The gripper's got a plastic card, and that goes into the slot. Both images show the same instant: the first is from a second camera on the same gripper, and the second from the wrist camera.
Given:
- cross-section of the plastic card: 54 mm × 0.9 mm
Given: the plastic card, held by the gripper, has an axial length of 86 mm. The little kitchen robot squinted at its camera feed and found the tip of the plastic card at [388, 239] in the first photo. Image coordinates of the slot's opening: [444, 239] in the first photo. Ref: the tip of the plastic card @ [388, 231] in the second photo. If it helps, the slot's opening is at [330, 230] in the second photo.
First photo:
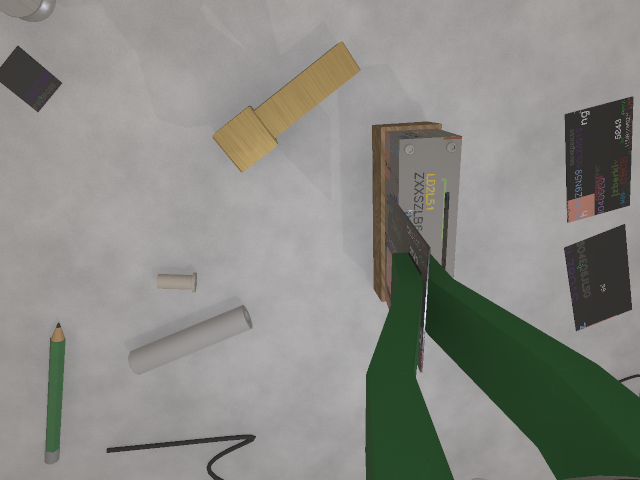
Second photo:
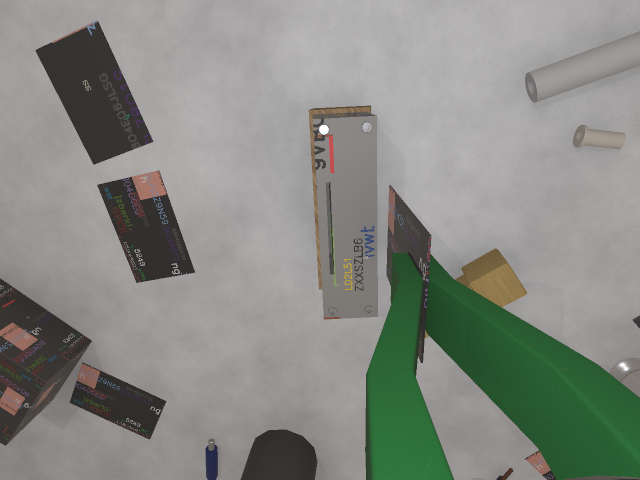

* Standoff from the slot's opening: 1.5 mm
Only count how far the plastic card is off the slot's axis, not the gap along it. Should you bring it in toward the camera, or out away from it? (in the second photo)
In toward the camera
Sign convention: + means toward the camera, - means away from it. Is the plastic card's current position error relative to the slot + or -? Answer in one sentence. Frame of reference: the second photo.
The error is -.
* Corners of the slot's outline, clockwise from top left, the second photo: [325, 182], [330, 182], [334, 274], [330, 274]
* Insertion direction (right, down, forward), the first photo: [-0.01, -0.33, 0.94]
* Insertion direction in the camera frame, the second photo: [-0.01, -0.33, 0.94]
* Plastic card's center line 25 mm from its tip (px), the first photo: [396, 255]
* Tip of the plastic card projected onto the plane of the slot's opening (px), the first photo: [387, 238]
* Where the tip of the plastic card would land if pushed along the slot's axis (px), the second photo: [388, 230]
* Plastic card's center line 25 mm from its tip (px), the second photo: [396, 246]
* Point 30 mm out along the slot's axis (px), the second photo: [332, 248]
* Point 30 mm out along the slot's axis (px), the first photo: [462, 258]
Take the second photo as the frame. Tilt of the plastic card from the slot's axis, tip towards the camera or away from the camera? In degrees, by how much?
0 deg
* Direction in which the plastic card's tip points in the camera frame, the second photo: [-0.01, -0.33, 0.94]
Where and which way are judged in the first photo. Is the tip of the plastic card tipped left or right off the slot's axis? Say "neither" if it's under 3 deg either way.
neither
